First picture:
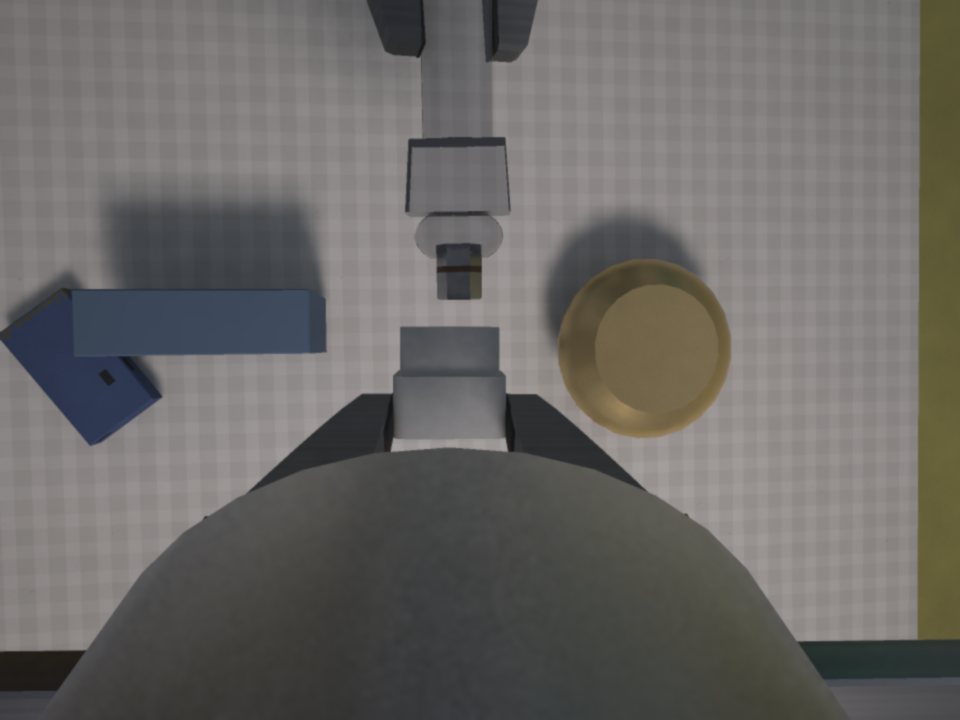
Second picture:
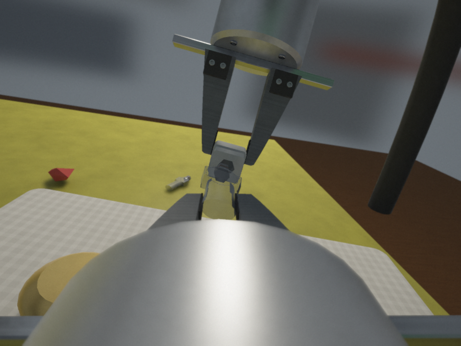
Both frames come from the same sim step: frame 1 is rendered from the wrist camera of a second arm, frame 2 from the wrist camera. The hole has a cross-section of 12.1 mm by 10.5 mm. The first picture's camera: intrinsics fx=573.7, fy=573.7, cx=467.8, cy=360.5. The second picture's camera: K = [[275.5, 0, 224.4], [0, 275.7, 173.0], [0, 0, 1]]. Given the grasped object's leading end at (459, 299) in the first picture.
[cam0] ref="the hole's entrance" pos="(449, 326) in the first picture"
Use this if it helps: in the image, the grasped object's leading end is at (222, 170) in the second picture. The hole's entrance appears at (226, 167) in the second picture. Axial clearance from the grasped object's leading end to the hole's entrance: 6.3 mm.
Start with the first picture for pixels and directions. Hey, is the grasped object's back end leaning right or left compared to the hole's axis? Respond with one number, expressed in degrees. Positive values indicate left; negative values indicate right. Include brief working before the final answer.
Tip at (459, 299)
50 mm back along its center line: (456, 70)
If it were straight, that would be at (460, 76)
The difference has a component of 4.0 px left
At about 4.5 px/mm, that's 4.0 / 4.5 = 0.9 mm
Its back end leans asin(0.9 / 50) = 1° that way, so its tip points right
Final answer: 1

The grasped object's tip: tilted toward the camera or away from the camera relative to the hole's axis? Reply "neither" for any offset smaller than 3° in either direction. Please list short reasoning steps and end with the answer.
Tip at (459, 299)
50 mm back along its center line: (456, 70)
If it were straight, that would be at (460, 76)
The difference has a component of 6.5 px toward the camera
At about 1.95 px/mm, that's 6.5 / 1.95 = 3.3 mm
Its back end leans asin(3.3 / 50) = 4° that way, so its tip points away from the camera
Final answer: away

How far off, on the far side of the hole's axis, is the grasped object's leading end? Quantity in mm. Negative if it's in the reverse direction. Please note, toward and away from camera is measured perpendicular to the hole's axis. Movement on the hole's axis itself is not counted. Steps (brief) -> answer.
The first picture: tip at (459, 299), hole at (449, 326)
The second picture: tip at (222, 170), hole at (226, 167)
Let g be the gap along the axis, d the offset away from the first picture's camera, and s the offset to the right in the first picture
s ≈ 2.2 mm
In the first picture it looks 6.3 mm out along the axis: 1.0 g + 0.01 d = 6.3
In the second picture it looks 2.2 mm out along the axis: 0.31 g + 0.94 d - 0.12 s = 2.2
Solving: g = 6.3 mm, d = 0.5 mm
Final answer: 0.5

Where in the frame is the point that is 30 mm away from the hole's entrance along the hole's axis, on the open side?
(450, 194)

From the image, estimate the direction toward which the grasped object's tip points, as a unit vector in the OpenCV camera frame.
[0.01, 0.99, 0.13]

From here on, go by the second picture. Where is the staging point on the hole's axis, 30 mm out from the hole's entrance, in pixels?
(223, 183)

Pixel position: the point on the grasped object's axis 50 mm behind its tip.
(219, 196)

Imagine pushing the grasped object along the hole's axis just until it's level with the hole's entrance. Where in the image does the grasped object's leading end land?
(222, 167)

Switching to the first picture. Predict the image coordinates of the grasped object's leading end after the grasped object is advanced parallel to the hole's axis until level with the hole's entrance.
(459, 326)
